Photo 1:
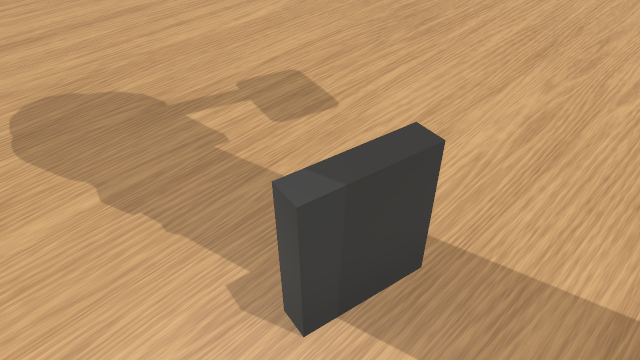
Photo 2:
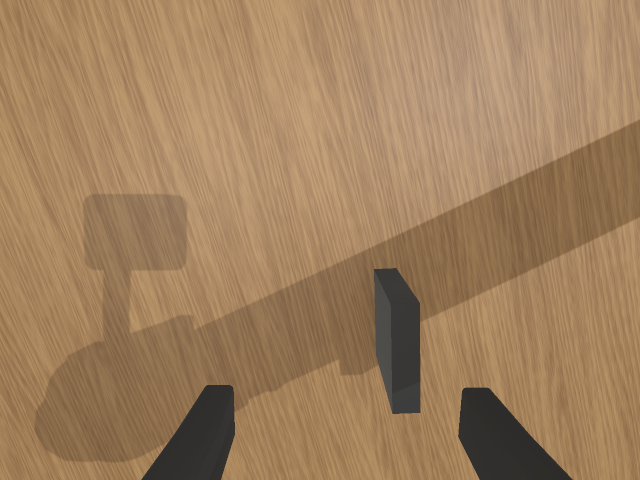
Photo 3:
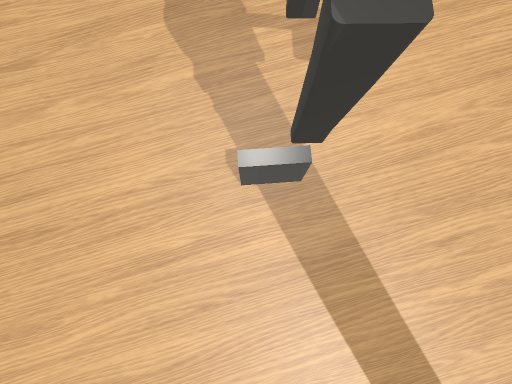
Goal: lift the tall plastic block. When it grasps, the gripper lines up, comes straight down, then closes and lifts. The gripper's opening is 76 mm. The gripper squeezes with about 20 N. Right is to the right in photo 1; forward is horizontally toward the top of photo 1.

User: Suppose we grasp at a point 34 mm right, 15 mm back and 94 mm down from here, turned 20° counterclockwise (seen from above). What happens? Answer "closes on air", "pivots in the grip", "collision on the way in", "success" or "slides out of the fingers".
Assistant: slides out of the fingers
